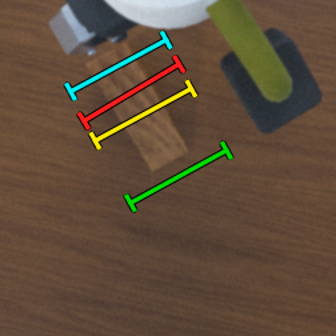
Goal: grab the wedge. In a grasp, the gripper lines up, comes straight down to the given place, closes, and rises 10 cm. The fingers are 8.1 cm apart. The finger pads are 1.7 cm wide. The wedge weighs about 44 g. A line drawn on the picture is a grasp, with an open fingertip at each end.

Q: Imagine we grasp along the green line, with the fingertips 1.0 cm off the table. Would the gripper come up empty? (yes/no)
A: yes
